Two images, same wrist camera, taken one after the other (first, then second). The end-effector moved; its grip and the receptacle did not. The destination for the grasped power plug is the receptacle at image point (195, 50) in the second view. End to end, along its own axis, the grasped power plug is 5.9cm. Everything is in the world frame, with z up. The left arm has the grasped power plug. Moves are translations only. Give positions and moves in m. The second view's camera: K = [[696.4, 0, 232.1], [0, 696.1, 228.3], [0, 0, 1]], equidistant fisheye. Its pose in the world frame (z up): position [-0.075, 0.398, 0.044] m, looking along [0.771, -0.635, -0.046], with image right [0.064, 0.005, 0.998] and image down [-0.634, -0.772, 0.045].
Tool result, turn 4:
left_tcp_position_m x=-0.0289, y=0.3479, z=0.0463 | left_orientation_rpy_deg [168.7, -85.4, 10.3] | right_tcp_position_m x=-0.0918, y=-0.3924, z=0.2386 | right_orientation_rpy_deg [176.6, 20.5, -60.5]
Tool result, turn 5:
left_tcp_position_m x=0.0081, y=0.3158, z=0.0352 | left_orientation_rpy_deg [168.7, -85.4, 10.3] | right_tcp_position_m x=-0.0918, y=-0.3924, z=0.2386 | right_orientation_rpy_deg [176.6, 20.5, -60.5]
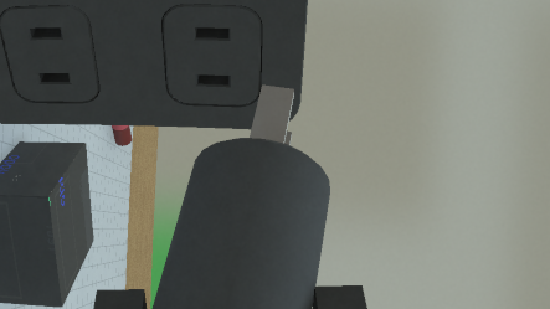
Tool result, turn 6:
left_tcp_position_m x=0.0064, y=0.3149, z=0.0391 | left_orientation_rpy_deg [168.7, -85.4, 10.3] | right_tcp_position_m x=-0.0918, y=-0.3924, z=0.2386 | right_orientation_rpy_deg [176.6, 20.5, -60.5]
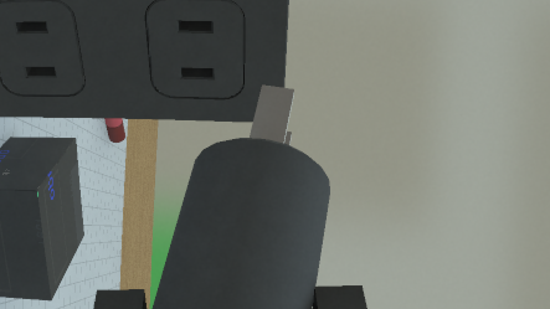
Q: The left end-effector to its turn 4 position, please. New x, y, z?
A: x=-0.0289, y=0.3479, z=0.0463

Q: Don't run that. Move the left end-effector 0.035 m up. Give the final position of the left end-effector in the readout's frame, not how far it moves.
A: x=0.0064, y=0.3149, z=0.0741

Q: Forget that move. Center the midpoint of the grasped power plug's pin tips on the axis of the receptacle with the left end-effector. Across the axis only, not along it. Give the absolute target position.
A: x=0.0065, y=0.3143, z=0.0203
